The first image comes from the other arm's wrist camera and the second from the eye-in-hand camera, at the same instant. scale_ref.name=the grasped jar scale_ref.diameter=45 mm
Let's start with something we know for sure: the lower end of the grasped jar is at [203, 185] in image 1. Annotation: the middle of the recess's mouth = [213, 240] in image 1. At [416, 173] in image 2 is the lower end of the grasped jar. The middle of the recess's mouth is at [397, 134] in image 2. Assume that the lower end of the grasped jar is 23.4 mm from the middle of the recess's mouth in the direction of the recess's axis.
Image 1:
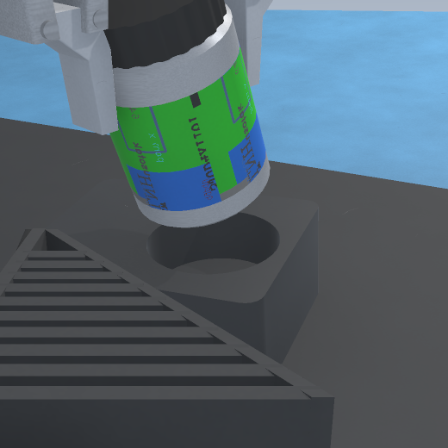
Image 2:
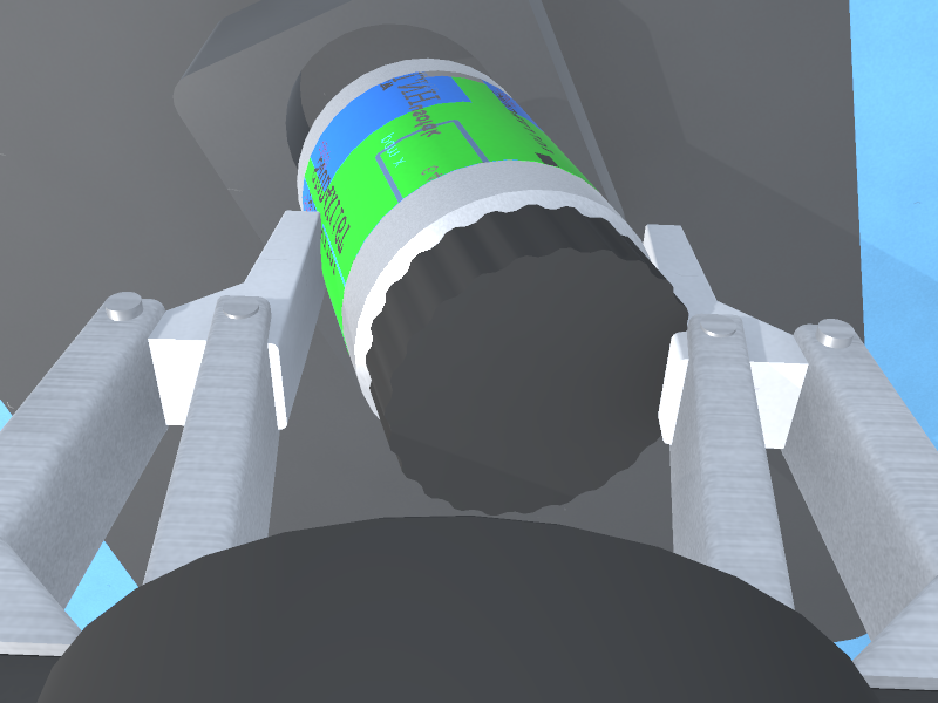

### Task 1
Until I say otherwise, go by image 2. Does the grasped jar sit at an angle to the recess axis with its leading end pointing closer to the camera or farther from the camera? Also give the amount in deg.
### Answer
4° farther
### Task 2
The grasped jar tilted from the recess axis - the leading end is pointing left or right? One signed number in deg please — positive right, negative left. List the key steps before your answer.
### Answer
Leading end at [416, 173]
50 mm back along its center line: [497, 312]
If it were straight, that would be at [398, 328]
The difference has a component of 95.9 px right
At about 6.81 px/mm, that's 95.9 / 6.81 = 14.1 mm
Its back end leans asin(14.1 / 50) = 16° that way, so its leading end points left
Final answer: -16
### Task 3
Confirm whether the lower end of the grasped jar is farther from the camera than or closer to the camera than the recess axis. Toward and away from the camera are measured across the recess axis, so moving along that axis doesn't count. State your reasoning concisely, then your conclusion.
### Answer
Image 2: leading end at [416, 173], recess at [397, 134]
Image 1: leading end at [203, 185], recess at [213, 240]
Let g be the gap along the axis, d the offset away from image 2's camera, and s the offset to the right in image 2
s ≈ 4.7 mm
In image 2 it looks 6.5 mm out along the axis: 0.42 g + 0.91 d - 0.02 s = 6.5
In image 1 it looks 18.1 mm out along the axis: 0.88 g + 0.39 d - 0.26 s = 18.1
Solving: g = 23.6 mm, d = -3.6 mm
Final answer: closer
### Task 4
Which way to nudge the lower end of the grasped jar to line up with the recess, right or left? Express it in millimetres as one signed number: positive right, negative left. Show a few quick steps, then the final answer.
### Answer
Leading end at [416, 173], recess at [397, 134]
Gap along the axis ≈ 23.4 mm
Pushed straight in, it lands at [421, 123]
Its miss has a component of 22.5 px right
Scale that way ≈ 4.83 px/mm
Offset = 22.5 / 4.83 = 4.7 mm
Final answer: -4.7
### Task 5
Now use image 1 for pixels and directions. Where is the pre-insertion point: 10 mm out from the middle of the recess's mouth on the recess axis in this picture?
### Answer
[211, 214]
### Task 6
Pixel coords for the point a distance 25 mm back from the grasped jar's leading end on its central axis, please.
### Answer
[183, 123]
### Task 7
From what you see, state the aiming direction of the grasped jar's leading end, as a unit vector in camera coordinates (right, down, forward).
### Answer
[0.25, 0.73, 0.63]
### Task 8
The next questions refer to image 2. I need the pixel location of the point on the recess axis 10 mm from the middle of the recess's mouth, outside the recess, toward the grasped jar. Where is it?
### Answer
[394, 155]
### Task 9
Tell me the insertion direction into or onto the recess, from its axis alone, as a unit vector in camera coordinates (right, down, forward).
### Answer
[0.00, -0.59, 0.81]
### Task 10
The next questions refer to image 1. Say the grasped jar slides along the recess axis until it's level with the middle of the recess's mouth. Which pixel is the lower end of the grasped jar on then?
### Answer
[207, 248]
